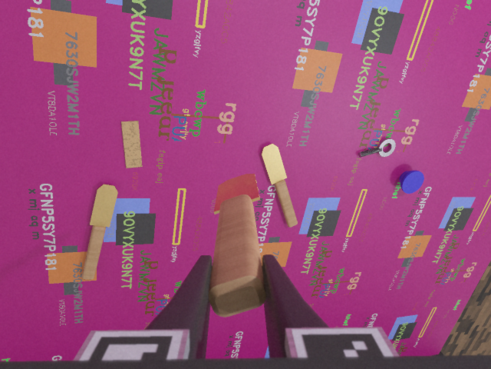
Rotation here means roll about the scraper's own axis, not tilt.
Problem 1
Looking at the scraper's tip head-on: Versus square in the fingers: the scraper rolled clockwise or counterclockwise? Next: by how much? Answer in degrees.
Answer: 19° clockwise
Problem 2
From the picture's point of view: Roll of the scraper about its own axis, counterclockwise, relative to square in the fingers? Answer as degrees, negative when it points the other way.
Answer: 19
